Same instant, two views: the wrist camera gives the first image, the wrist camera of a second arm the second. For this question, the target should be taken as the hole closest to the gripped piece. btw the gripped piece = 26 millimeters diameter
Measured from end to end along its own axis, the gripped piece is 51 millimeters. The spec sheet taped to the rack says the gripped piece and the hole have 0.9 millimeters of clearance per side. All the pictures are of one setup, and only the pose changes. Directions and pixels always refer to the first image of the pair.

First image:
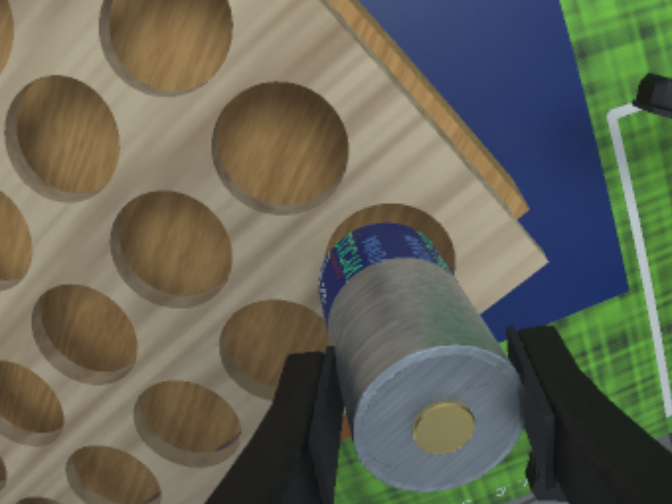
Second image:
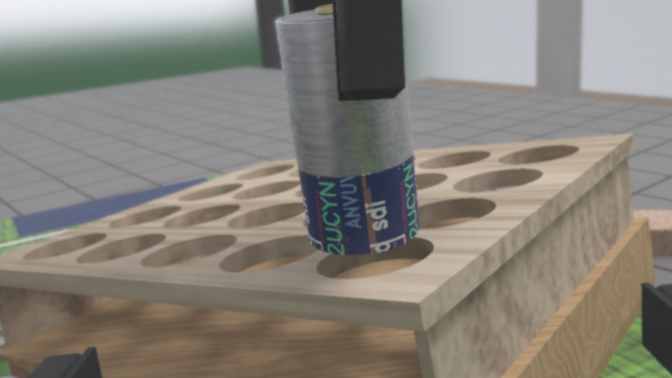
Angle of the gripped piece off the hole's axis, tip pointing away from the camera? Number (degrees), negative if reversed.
2
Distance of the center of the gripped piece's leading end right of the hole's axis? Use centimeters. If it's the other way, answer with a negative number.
-0.2
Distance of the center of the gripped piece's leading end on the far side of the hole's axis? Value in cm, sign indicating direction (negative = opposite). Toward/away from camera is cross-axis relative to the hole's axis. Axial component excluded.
0.1
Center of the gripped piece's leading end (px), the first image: x=381, y=281
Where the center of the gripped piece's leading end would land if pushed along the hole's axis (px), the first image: x=381, y=269

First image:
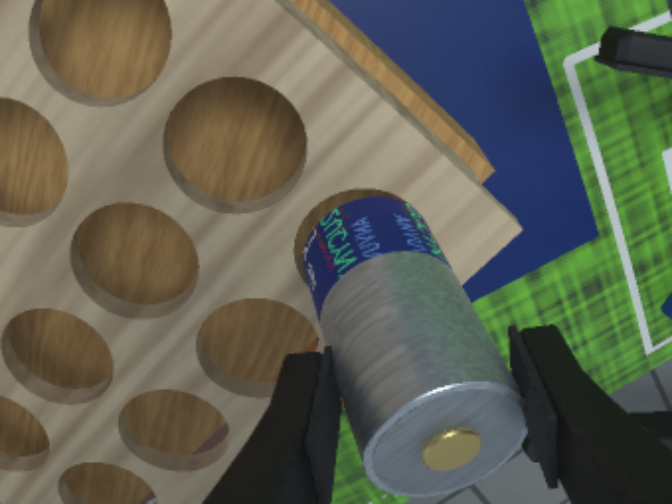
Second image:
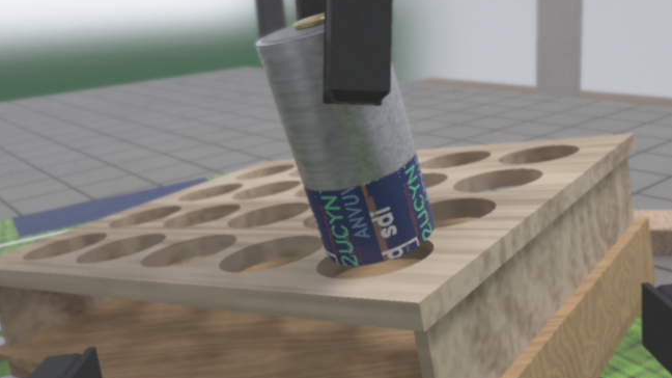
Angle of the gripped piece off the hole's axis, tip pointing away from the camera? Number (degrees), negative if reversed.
-7
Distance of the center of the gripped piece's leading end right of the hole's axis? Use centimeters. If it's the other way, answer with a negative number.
0.1
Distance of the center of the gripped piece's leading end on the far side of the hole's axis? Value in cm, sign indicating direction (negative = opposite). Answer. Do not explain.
-0.2
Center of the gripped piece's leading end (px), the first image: x=367, y=252
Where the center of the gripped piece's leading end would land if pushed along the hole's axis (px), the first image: x=365, y=241

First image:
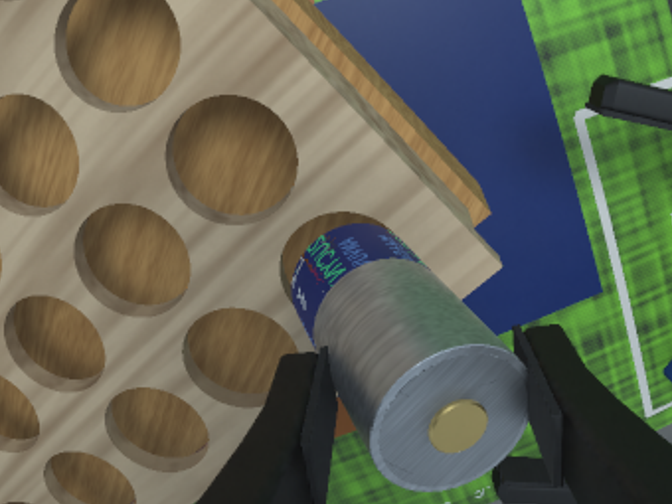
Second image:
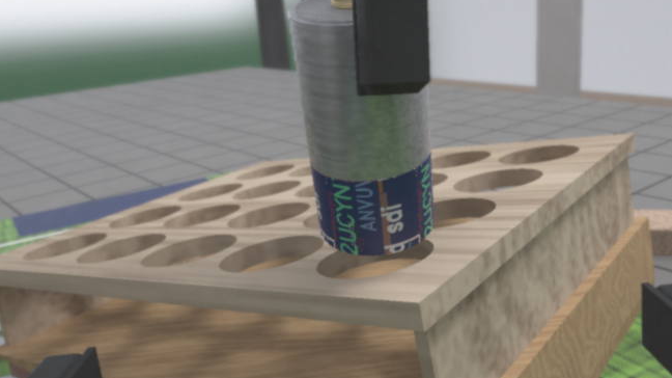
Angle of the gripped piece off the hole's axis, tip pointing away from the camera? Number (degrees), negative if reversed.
3
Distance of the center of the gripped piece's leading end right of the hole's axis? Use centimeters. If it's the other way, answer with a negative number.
0.2
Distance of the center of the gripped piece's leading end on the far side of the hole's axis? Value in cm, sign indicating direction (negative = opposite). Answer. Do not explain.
-0.2
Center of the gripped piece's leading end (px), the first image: x=353, y=283
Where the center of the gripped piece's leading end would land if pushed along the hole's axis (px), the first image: x=354, y=265

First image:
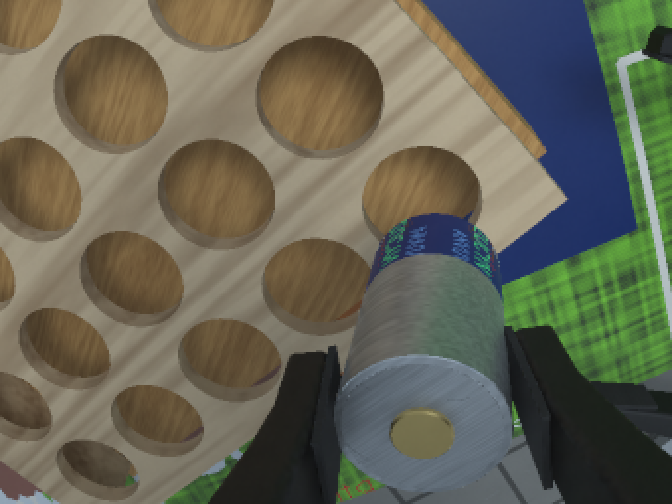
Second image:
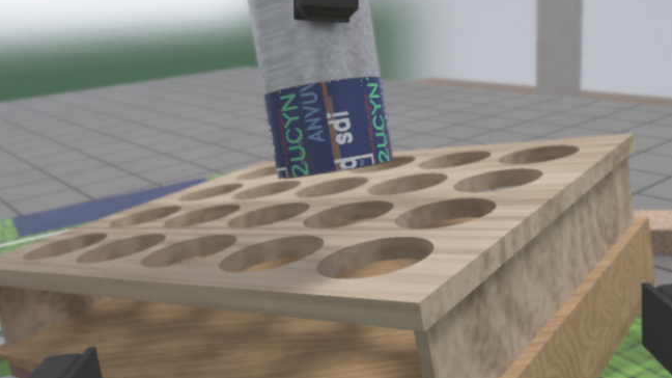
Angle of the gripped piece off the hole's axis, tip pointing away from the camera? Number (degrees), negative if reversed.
5
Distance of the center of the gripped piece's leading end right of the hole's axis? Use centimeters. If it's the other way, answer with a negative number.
0.1
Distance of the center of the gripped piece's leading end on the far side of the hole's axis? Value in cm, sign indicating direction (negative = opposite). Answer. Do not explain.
0.5
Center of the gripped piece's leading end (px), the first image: x=436, y=271
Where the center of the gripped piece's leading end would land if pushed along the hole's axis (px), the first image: x=428, y=223

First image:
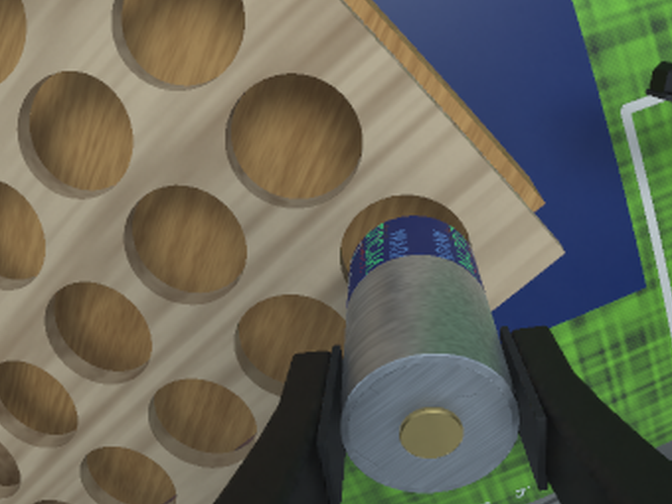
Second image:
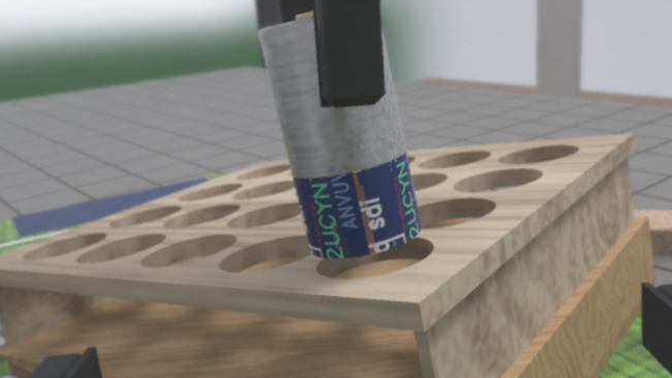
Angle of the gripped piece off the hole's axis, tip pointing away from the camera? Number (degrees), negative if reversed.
-1
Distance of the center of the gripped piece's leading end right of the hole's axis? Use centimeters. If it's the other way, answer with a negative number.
0.1
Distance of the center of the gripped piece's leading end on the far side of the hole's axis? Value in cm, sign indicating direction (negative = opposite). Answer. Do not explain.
0.2
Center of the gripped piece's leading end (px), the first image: x=413, y=274
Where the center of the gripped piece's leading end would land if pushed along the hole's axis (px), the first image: x=412, y=263
